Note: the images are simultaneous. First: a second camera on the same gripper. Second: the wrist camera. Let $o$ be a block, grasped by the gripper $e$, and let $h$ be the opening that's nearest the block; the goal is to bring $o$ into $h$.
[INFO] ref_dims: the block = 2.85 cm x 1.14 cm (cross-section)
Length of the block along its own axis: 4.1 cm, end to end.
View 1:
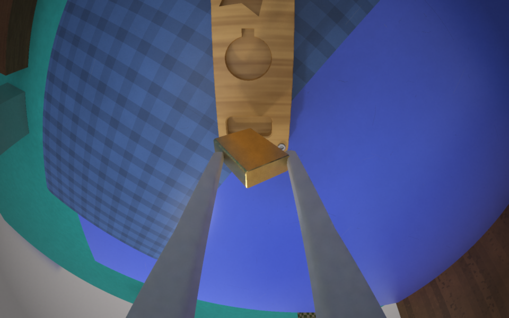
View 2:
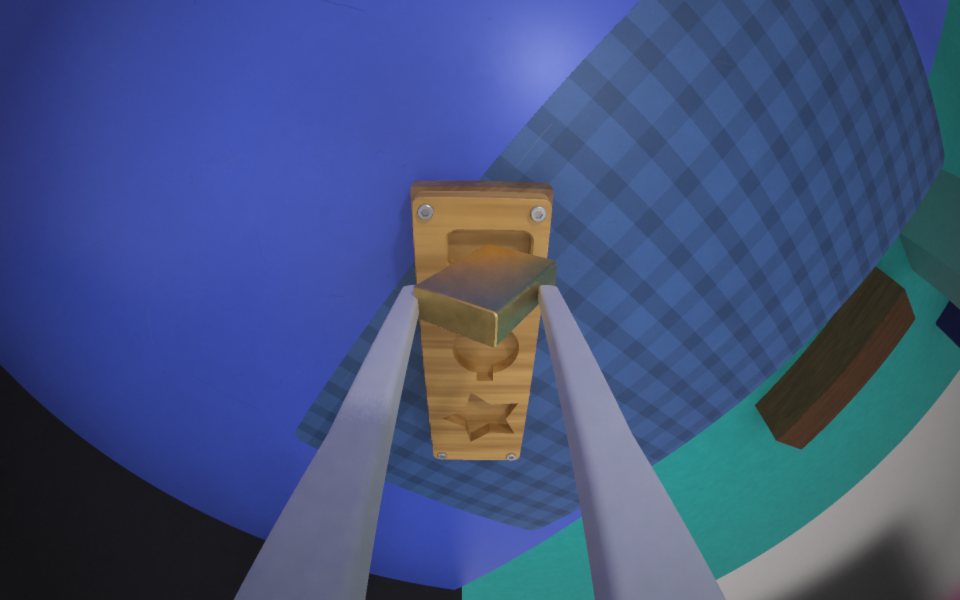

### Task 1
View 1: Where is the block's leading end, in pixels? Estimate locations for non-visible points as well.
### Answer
(233, 140)
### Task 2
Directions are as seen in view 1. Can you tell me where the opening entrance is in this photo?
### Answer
(249, 127)
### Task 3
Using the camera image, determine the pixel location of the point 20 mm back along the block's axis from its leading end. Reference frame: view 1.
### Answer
(248, 153)
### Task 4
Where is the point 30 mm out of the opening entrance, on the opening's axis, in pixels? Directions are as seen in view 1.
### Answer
(248, 146)
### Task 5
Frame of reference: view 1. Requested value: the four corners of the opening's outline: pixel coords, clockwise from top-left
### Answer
(226, 117), (272, 116), (271, 137), (227, 137)
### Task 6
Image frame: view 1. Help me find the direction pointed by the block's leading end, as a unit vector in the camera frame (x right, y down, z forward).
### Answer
[-0.54, -0.47, 0.70]
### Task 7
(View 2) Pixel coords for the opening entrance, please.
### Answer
(489, 250)
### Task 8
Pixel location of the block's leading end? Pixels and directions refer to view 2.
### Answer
(519, 266)
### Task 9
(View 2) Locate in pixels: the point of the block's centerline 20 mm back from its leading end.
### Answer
(490, 287)
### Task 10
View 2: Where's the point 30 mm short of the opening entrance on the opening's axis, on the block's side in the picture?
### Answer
(491, 288)
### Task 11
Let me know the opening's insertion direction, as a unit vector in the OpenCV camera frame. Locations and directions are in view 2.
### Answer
[0.00, -0.53, 0.85]
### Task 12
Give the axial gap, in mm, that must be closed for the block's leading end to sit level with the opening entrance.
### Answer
17 mm
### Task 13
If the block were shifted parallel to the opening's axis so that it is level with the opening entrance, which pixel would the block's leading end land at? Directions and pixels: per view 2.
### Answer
(515, 246)
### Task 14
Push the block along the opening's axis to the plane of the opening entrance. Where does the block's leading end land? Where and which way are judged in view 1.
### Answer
(235, 130)
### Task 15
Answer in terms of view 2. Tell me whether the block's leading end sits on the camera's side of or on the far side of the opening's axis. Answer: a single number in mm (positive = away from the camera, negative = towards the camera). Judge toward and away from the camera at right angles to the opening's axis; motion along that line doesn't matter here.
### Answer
0
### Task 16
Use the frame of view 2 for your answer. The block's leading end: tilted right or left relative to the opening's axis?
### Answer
right
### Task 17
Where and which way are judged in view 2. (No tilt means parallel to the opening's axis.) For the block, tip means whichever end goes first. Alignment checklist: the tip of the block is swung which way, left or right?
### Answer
right
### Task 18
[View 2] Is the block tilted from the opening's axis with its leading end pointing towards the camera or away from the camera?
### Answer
away
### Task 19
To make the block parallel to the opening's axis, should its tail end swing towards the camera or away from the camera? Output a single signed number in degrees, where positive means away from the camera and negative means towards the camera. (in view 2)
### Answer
8
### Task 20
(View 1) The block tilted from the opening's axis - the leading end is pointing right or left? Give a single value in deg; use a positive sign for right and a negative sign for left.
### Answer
-33
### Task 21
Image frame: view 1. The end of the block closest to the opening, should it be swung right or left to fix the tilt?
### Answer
It should be swung right.
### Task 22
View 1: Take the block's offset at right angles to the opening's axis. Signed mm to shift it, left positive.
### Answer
-10 mm
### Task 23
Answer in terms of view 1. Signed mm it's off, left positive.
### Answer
10 mm
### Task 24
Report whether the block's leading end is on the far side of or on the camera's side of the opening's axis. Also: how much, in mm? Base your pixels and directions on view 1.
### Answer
far side, 4 mm
